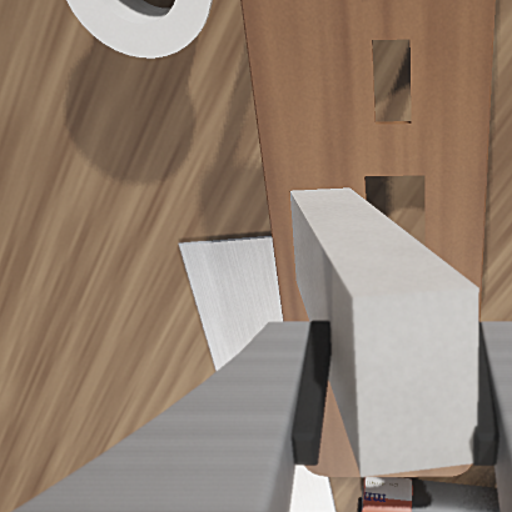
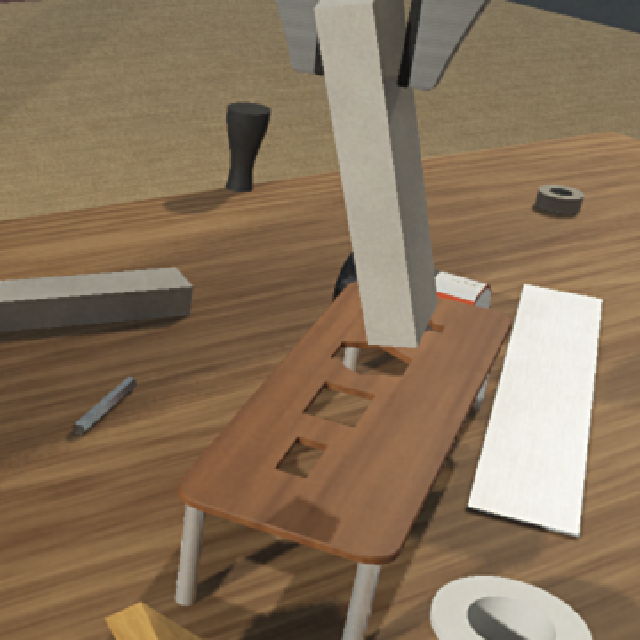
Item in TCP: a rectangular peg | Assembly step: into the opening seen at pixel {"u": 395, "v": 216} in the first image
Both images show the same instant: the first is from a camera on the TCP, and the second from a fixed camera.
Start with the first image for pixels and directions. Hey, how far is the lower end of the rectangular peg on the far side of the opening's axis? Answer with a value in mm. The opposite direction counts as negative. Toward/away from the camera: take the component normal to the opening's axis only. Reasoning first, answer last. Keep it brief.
The first image: tip at (322, 235), opening at (395, 216)
The second image: tip at (403, 323), opening at (339, 403)
Let g be the gap along the axis, d the offset away from the first image's camera, and s the offset to the right in the first image
s ≈ -15.4 mm
In the first image it looks 4.4 mm out along the axis: 0.41 g + 0.91 d + 0.09 s = 4.4
In the second image it looks 21.8 mm out along the axis: 0.88 g + 0.43 d + 0.17 s = 21.8
Solving: g = 31.6 mm, d = -7.9 mm
So: -7.9
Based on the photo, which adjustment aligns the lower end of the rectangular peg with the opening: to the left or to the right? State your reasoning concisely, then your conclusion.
Tip at (322, 235), opening at (395, 216)
Gap along the axis ≈ 31.6 mm
Pushed straight in, it lands at (336, 176)
Its miss has a component of 64.2 px to the left
Scale that way ≈ 4.16 px/mm
Offset = 64.2 / 4.16 = 15.4 mm
So: right
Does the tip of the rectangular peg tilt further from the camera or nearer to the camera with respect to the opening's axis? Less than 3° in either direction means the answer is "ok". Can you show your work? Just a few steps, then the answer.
Tip at (322, 235)
50 mm back along its center line: (362, 297)
If it were straight, that would be at (287, 386)
The difference has a component of 85.8 px nearer to the camera
At about 5.78 px/mm, that's 85.8 / 5.78 = 14.8 mm
Its tail end leans asin(14.8 / 50) = 17° that way, so its tip points further from the camera
So: further
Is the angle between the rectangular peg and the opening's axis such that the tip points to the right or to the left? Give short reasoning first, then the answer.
Tip at (322, 235)
50 mm back along its center line: (362, 297)
If it were straight, that would be at (287, 386)
The difference has a component of 63.4 px to the right
At about 7.09 px/mm, that's 63.4 / 7.09 = 8.9 mm
Its tail end leans asin(8.9 / 50) = 10° that way, so its tip points to the left
So: left
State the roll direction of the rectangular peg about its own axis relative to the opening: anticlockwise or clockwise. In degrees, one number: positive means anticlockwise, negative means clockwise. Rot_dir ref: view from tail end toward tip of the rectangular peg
-1
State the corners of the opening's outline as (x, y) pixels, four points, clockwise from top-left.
(364, 176), (425, 175), (425, 253), (368, 254)
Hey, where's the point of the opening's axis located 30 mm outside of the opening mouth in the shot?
(393, 275)
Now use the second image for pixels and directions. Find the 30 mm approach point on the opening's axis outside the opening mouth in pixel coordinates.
(358, 301)
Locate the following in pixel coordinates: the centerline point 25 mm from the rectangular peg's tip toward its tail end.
(391, 235)
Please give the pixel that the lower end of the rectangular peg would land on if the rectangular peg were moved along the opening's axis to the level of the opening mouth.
(379, 434)
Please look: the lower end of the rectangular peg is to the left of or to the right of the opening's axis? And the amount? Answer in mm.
11.7 mm right
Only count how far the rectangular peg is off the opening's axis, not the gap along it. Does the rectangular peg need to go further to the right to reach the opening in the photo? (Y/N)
N
